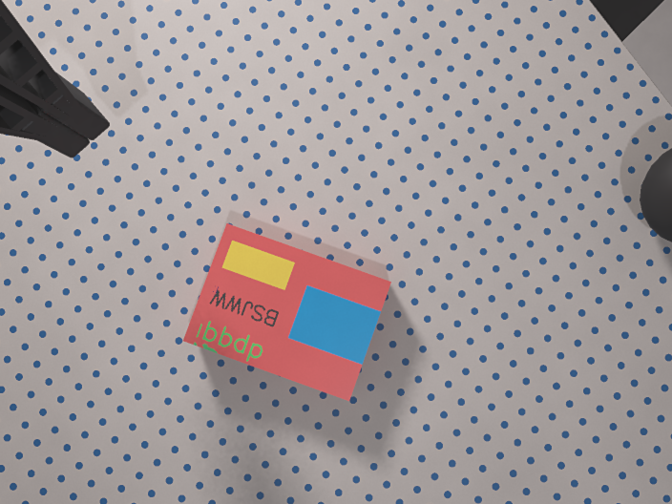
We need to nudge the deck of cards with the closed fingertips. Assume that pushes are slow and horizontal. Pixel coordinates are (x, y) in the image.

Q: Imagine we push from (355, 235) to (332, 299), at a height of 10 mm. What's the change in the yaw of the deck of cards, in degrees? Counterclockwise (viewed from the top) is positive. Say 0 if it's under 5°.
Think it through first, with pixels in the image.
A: In the image, it goes mostly down.
The center of mass is at (290, 310).
The push's line passes right of the center of mass.
Pushing down, right of the center of mass, turns it clockwise.
Answer: -25
